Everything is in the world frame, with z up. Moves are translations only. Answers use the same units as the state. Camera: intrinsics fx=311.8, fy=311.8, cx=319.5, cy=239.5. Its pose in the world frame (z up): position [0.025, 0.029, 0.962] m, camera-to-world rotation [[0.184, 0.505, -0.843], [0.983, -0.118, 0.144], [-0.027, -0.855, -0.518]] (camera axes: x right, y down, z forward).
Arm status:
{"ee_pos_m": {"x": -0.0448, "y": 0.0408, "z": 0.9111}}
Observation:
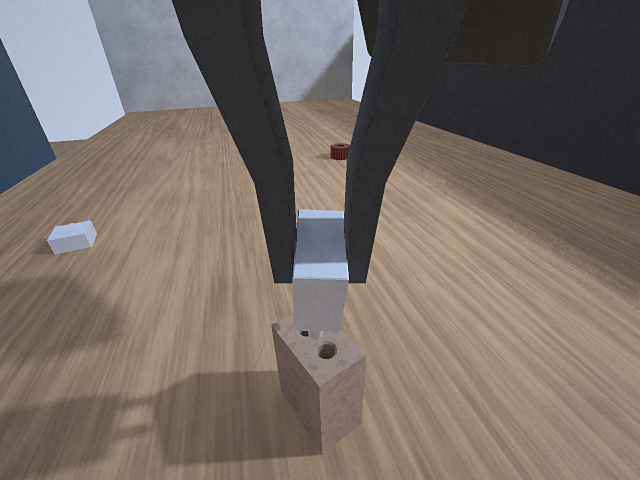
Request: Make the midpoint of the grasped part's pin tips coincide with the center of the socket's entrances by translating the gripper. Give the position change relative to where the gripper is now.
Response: {"x": 0.0006, "y": -0.0003, "z": -0.0101}
